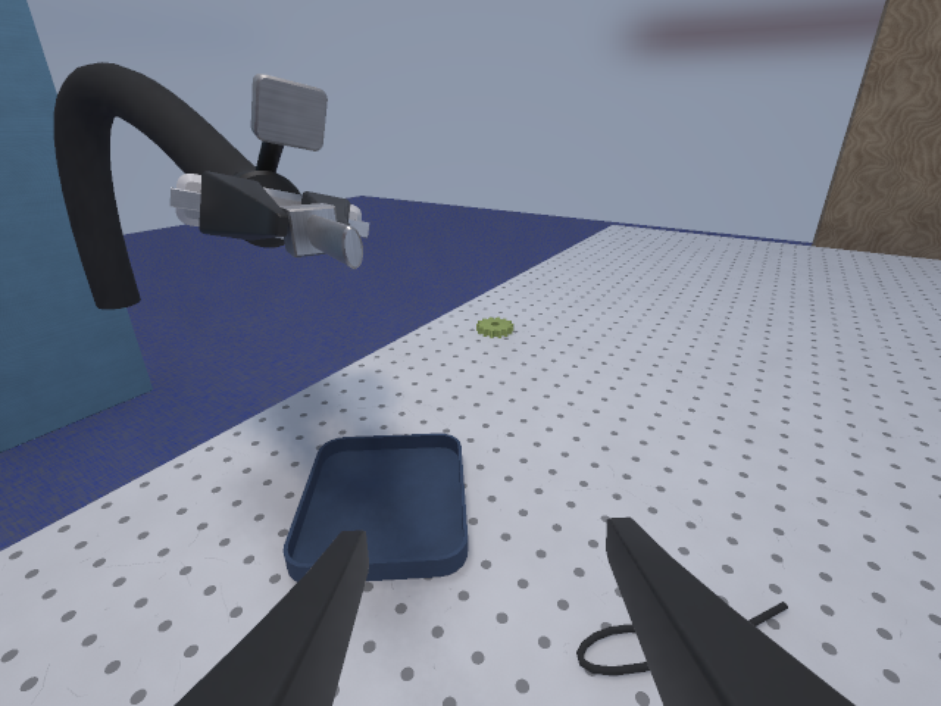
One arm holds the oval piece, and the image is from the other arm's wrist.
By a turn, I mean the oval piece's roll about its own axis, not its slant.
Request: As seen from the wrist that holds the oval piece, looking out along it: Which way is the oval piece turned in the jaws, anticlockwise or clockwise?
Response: Clockwise
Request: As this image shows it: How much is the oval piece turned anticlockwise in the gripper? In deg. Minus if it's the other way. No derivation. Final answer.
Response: 15
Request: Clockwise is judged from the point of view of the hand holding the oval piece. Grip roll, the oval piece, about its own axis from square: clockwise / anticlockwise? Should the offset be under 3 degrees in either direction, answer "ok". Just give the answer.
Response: Clockwise
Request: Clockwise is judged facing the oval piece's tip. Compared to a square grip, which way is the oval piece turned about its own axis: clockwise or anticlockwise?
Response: Anticlockwise
